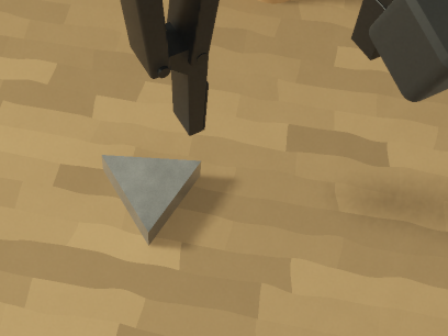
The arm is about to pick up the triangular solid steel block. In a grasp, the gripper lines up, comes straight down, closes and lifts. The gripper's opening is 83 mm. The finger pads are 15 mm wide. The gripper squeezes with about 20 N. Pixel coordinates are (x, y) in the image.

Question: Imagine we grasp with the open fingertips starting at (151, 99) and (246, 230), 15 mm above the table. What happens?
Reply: The fingers miss it, and close on air.
